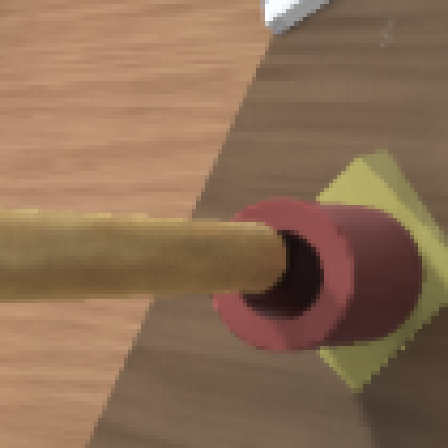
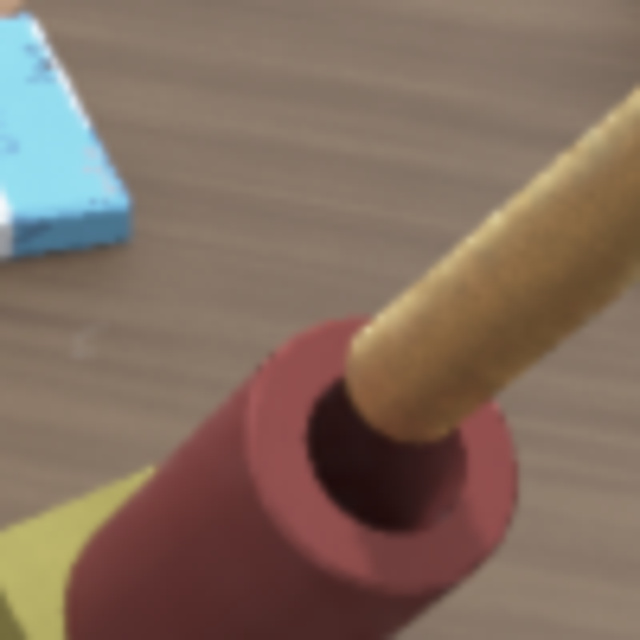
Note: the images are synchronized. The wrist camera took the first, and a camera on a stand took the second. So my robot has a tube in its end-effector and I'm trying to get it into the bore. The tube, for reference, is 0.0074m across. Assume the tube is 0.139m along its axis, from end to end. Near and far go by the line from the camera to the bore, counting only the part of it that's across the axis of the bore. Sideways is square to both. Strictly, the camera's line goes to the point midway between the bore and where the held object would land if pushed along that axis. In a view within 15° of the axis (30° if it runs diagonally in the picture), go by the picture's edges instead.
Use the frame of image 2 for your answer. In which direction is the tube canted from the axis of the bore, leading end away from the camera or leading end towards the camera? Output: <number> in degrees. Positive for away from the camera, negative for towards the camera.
-1
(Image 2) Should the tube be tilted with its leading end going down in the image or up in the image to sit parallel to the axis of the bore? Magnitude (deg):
2 deg down
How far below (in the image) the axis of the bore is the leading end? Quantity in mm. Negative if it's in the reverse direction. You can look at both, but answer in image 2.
-2.2
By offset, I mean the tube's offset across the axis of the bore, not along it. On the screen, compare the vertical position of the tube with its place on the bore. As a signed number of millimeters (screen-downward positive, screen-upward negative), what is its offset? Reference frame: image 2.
-2.2 mm
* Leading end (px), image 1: (253, 257)
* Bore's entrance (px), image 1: (279, 275)
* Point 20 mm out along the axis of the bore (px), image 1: (215, 276)
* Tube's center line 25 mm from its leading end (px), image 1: (173, 256)
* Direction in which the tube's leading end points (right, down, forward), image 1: [0.22, 0.02, 0.97]
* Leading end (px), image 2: (406, 380)
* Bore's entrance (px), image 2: (387, 451)
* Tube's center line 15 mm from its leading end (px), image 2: (534, 274)
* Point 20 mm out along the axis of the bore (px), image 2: (547, 309)
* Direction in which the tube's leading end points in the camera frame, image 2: [-0.52, 0.40, 0.75]
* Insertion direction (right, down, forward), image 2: [-0.50, 0.41, 0.76]
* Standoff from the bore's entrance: 4.7 mm
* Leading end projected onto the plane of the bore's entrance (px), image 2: (371, 412)
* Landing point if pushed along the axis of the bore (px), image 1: (267, 257)
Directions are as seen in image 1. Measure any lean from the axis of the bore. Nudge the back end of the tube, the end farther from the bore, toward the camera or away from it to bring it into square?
Away from it
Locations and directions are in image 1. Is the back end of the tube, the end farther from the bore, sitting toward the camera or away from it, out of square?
Toward the camera
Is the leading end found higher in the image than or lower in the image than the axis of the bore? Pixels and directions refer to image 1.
Higher
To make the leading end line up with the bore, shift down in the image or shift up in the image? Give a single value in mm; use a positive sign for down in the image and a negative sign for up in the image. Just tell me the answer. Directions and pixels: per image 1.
2.0
